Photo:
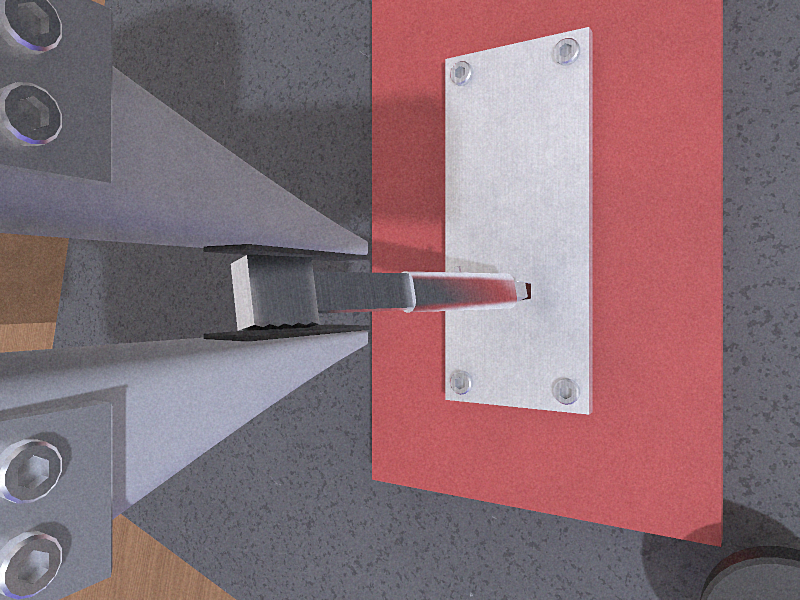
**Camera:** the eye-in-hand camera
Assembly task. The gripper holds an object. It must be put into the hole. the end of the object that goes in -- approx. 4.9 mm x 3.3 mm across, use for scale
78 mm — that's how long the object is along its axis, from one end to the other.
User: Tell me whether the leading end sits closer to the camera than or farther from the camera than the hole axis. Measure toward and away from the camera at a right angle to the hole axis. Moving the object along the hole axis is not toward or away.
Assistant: closer
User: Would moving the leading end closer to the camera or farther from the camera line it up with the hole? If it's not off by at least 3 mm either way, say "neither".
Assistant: neither
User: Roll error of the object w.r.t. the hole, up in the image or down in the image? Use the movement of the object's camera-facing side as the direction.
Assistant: up
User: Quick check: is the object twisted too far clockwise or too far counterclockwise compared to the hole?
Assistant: counterclockwise
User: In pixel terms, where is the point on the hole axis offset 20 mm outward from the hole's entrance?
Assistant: (496, 291)
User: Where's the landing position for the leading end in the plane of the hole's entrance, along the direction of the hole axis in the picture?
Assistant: (530, 291)
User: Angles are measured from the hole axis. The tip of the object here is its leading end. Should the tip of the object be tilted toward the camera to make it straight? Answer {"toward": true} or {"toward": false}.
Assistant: {"toward": false}
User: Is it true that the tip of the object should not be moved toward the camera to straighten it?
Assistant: Yes
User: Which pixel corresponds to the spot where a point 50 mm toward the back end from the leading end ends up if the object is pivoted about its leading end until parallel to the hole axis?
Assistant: (430, 290)
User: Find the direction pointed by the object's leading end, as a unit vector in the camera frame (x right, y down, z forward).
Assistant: [0.74, -0.01, 0.67]
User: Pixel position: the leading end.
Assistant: (521, 290)
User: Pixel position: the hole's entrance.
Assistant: (524, 291)
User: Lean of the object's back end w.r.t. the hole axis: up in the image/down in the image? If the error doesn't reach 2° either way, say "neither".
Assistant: neither
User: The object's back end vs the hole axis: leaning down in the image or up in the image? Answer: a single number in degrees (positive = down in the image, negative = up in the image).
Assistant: 0.6
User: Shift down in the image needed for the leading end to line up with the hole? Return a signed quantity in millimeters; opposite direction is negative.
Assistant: 0.1
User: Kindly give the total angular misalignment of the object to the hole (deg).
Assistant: 17.3°
